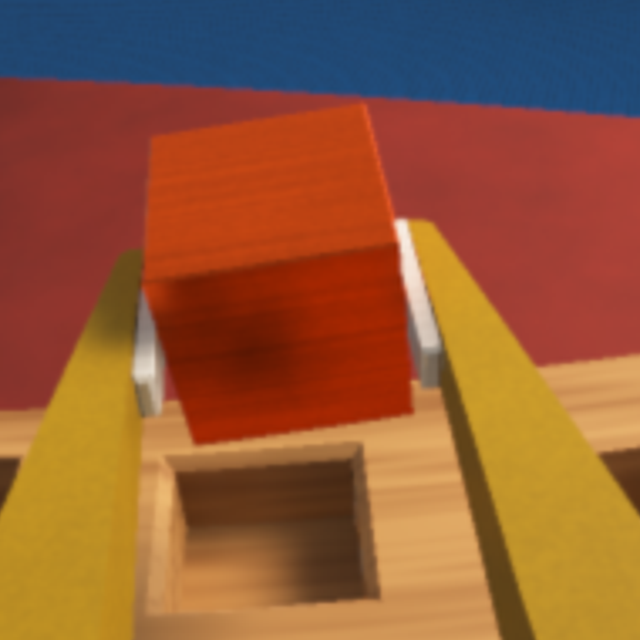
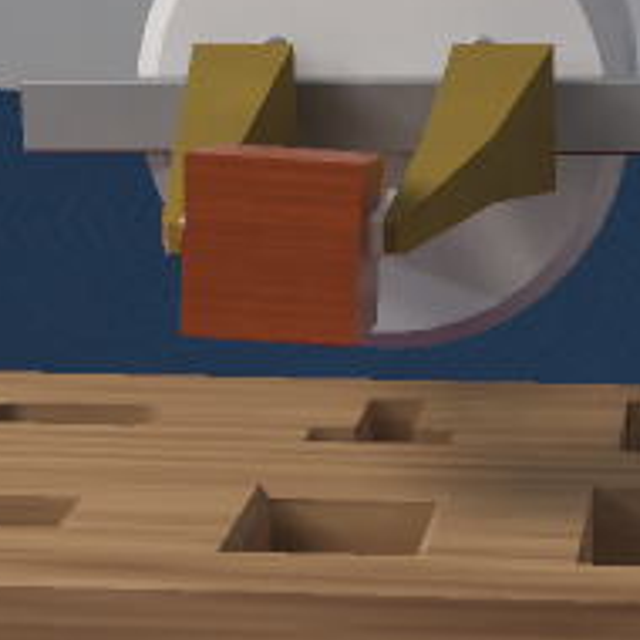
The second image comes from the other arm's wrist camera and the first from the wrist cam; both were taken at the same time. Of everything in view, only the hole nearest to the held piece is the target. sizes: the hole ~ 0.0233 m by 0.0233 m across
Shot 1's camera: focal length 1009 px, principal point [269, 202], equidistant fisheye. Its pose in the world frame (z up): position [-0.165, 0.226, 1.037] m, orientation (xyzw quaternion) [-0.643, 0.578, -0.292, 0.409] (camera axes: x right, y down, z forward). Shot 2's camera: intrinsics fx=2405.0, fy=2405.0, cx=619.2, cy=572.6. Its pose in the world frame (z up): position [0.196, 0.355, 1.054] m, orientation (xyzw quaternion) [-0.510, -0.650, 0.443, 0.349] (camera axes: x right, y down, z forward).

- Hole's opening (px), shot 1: [261, 523]
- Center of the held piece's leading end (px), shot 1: [295, 353]
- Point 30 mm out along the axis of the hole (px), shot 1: [231, 327]
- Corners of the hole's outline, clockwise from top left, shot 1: [171, 463], [351, 449], [366, 590], [160, 604]
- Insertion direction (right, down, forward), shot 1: [0.10, 0.86, 0.50]
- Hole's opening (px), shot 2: [338, 518]
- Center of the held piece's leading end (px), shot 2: [281, 331]
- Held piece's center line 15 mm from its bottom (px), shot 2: [285, 213]
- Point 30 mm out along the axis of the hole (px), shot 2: [328, 297]
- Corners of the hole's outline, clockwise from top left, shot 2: [268, 487], [437, 491], [413, 551], [232, 547]
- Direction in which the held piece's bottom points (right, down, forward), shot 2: [-0.06, 0.97, 0.23]
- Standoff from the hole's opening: 25.5 mm
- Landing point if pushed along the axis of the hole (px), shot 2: [291, 518]
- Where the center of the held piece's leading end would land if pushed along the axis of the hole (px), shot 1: [312, 516]

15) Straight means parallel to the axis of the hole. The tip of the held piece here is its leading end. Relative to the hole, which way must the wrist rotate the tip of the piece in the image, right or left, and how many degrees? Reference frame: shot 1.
Left, 4 degrees

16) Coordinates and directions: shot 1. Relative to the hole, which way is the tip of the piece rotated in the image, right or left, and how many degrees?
Right, 4 degrees

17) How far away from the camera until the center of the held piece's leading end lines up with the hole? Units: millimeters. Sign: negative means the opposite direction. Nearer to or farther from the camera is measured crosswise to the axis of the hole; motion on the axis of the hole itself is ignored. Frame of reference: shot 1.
-0.1

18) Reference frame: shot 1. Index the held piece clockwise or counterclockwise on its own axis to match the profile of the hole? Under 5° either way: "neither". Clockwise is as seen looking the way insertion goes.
neither

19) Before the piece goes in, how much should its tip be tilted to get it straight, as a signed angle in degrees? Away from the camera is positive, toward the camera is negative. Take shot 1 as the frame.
-8°

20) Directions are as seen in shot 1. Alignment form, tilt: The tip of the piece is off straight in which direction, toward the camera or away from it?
The tip is off straight by 8° away from the camera.

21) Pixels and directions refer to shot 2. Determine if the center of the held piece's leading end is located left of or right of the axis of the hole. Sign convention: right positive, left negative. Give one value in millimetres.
-6.1

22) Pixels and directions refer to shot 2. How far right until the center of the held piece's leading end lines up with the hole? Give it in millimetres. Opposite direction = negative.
6.1
